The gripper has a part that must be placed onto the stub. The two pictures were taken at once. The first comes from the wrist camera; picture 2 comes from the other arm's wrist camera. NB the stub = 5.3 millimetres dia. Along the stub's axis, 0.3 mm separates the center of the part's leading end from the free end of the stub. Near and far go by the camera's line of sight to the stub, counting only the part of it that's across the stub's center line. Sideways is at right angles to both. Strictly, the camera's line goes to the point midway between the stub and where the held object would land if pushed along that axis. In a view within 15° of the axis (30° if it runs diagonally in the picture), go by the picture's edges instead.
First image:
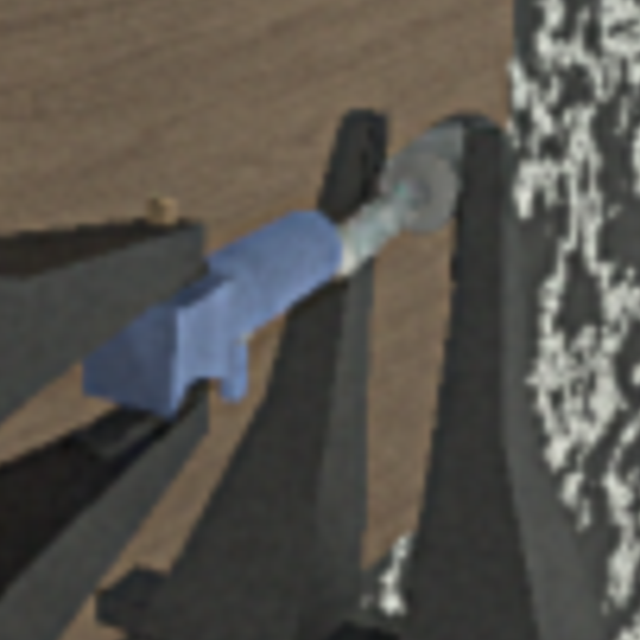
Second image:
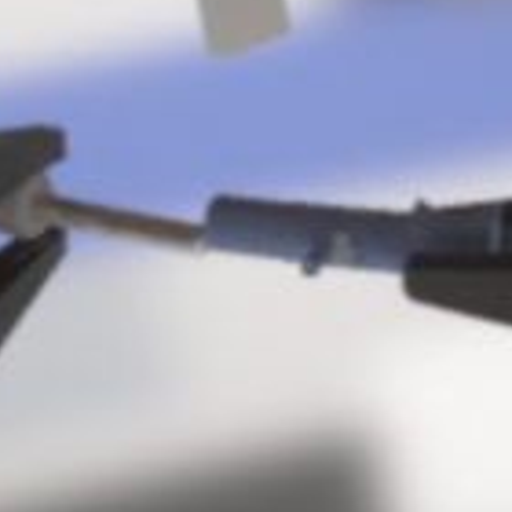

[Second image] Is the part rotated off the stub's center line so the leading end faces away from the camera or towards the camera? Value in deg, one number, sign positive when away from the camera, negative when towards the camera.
-1
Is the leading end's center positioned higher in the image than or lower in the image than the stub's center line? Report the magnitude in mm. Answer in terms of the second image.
3.2 mm higher
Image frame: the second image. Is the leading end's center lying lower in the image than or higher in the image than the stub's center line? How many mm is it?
3.2 mm higher
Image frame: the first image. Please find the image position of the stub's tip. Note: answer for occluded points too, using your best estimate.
(330, 260)
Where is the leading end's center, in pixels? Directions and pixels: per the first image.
(308, 246)
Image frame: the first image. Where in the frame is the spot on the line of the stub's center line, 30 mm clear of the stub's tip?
(224, 341)
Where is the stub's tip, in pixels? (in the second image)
(207, 241)
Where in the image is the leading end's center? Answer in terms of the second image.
(213, 222)
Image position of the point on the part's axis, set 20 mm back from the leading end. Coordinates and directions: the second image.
(337, 236)
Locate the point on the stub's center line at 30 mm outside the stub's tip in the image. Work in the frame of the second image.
(395, 270)
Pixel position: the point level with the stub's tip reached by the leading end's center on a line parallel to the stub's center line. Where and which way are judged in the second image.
(211, 221)
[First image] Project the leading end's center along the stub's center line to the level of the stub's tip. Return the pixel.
(309, 245)
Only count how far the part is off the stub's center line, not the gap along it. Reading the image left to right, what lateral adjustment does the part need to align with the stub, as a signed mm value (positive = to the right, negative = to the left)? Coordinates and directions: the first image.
+2.8 mm
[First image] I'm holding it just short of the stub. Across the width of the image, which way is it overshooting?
To the left.
